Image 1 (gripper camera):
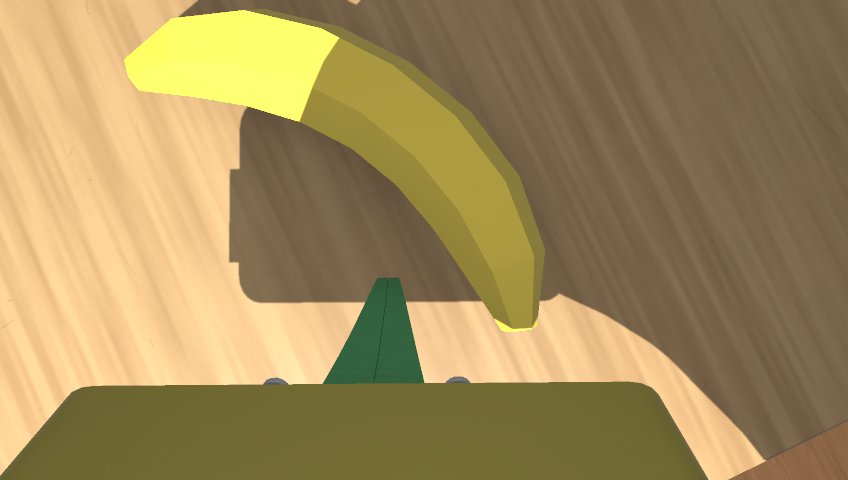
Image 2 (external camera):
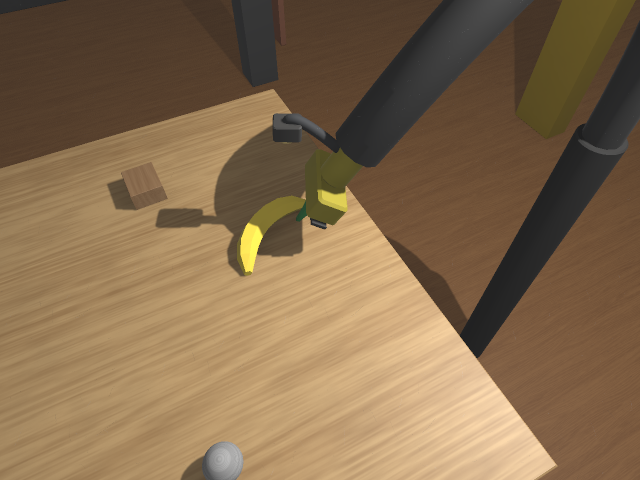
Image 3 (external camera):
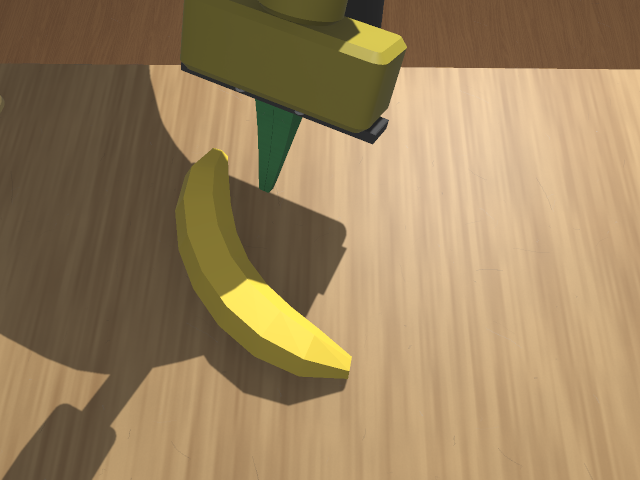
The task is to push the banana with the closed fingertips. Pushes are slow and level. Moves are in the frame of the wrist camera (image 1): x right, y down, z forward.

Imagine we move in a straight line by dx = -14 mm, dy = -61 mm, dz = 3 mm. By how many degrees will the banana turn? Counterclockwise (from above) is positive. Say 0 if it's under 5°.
0

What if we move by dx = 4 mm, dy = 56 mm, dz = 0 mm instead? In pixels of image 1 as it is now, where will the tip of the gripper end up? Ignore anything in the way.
[402, 460]

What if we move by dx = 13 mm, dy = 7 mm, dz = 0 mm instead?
[429, 306]

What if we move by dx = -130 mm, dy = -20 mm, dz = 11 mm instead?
[11, 222]

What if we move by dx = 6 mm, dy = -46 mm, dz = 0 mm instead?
[406, 139]

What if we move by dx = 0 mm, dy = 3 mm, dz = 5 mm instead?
[389, 292]

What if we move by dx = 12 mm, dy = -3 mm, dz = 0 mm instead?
[427, 273]
